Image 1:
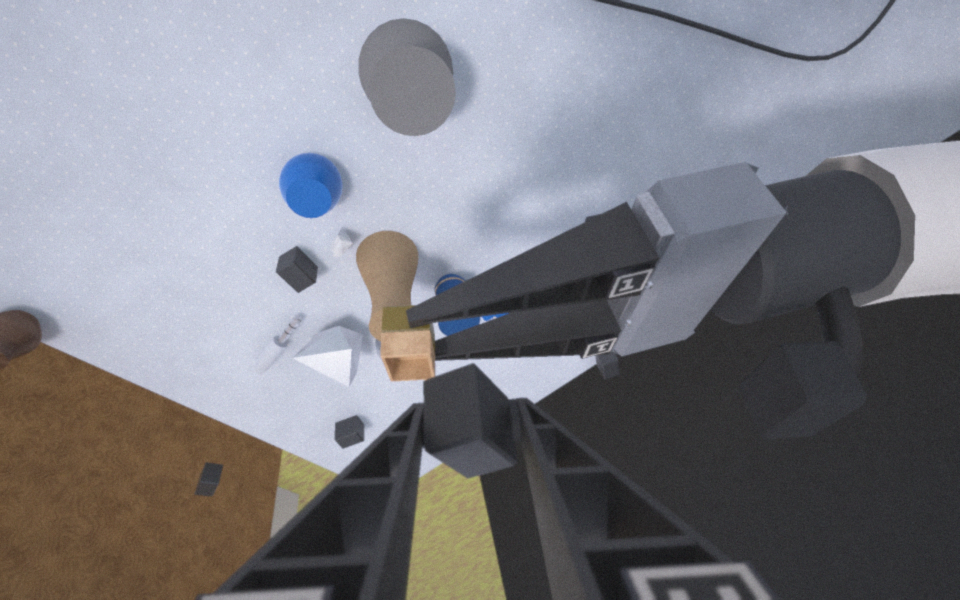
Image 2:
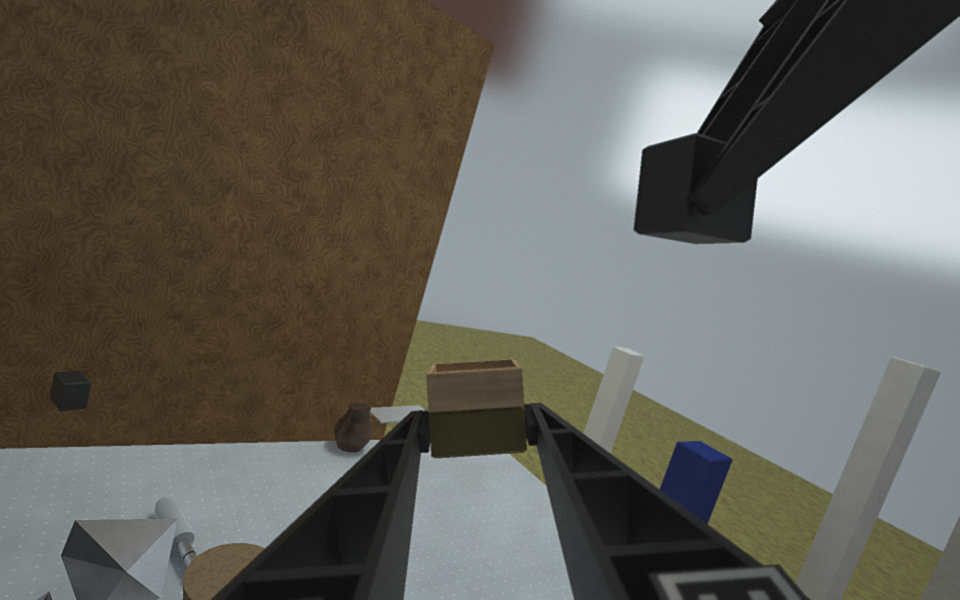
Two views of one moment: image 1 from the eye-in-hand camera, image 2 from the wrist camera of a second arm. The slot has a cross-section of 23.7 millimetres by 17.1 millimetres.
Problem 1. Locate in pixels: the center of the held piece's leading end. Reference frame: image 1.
(466, 386)
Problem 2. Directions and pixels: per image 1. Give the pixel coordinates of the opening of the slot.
(409, 368)
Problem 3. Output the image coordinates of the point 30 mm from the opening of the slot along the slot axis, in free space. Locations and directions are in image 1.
(408, 439)
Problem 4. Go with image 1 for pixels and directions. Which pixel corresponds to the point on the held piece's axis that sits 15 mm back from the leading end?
(471, 434)
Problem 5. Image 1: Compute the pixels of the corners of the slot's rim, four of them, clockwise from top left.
(384, 358), (427, 355), (431, 378), (393, 380)
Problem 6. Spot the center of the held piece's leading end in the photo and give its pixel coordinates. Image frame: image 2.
(690, 238)
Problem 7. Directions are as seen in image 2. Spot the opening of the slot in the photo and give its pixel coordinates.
(473, 365)
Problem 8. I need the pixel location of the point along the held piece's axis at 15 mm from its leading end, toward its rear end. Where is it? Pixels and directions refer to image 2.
(697, 178)
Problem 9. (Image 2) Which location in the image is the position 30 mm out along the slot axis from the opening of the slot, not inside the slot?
(467, 264)
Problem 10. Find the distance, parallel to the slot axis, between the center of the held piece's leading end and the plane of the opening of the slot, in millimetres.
32 mm
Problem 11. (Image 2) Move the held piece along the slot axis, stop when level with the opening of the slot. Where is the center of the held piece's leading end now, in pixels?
(698, 364)
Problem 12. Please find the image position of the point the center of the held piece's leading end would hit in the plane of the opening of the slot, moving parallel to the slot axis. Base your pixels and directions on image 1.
(462, 295)
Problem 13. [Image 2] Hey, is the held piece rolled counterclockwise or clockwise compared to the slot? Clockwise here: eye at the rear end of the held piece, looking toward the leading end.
counterclockwise
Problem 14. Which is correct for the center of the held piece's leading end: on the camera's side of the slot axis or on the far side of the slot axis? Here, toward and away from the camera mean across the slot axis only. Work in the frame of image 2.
camera's side
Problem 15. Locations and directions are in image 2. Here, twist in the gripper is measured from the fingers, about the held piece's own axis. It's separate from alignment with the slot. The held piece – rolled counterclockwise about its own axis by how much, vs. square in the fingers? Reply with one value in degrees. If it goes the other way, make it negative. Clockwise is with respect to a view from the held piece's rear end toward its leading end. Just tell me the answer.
26
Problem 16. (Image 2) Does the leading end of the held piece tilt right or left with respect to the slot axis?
left
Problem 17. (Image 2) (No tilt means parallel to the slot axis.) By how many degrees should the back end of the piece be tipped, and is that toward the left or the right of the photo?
9°, toward the left.
